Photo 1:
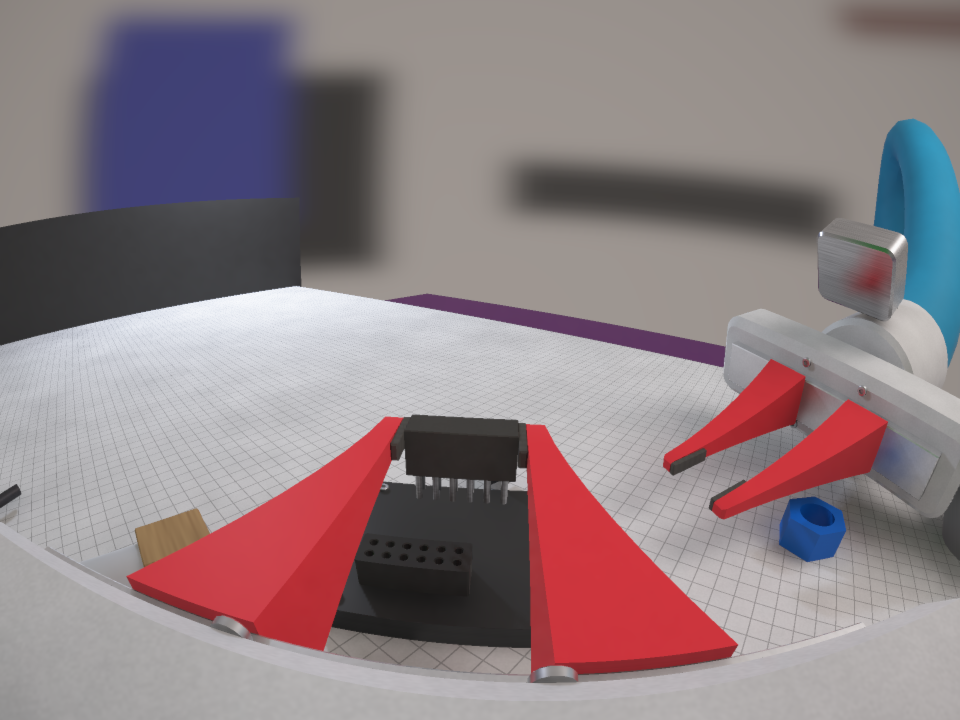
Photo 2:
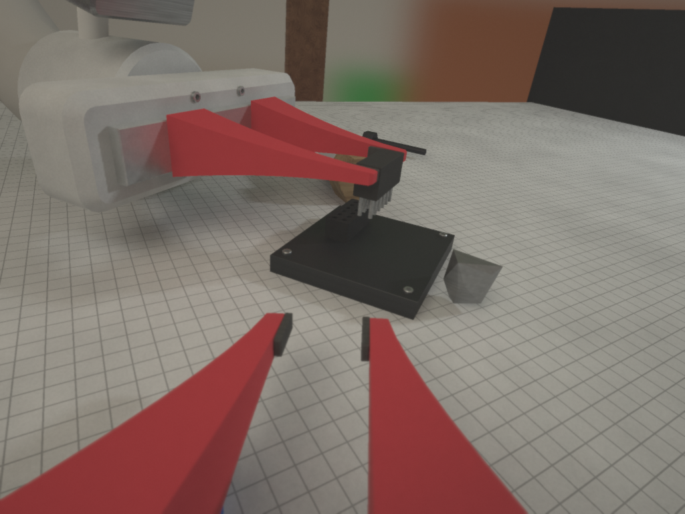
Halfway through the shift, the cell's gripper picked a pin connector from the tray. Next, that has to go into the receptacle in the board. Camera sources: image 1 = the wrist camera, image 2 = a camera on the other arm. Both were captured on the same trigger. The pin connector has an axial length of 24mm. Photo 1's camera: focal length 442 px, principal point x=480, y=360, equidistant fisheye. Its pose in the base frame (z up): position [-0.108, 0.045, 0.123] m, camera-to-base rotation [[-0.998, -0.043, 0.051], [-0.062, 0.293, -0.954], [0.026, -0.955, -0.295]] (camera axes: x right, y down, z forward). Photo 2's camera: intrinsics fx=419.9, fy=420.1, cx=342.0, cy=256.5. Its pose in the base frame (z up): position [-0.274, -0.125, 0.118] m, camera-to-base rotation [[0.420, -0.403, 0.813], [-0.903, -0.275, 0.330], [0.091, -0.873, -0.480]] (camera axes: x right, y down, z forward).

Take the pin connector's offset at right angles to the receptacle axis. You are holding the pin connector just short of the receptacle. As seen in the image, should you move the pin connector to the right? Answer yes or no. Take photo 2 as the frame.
No
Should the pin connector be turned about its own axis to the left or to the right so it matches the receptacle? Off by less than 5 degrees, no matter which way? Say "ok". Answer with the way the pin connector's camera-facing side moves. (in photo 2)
ok
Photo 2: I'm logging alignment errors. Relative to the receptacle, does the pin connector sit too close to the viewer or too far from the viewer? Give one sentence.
It sits too close to the viewer.
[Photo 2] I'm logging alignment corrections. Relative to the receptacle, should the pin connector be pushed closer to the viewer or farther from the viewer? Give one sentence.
It should be pushed farther from the viewer.
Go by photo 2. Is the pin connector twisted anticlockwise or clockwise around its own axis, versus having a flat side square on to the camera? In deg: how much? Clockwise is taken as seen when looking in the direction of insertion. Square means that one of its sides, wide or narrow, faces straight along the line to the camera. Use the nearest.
clockwise, 18 degrees
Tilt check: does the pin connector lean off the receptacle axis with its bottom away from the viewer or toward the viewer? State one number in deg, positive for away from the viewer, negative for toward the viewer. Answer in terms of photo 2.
0
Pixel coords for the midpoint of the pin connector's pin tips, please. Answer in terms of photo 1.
x=462, y=495
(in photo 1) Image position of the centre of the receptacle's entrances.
x=414, y=552
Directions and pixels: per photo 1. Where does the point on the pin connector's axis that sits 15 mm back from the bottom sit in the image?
x=462, y=453
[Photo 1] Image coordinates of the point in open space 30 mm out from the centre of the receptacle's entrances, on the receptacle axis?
x=408, y=464
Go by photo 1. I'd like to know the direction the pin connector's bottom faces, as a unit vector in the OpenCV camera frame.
[-0.03, 0.96, 0.30]
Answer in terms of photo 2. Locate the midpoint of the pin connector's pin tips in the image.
x=374, y=207
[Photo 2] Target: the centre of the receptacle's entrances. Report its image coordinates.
x=350, y=210
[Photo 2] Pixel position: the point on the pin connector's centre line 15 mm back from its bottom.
x=379, y=177
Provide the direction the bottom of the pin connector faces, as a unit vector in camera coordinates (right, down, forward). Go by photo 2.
[-0.09, 0.87, 0.48]
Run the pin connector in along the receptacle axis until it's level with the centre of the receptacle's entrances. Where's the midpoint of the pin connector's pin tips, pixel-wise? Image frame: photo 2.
x=372, y=226
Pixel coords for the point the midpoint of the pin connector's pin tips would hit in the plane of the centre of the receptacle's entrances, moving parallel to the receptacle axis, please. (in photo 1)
x=461, y=520
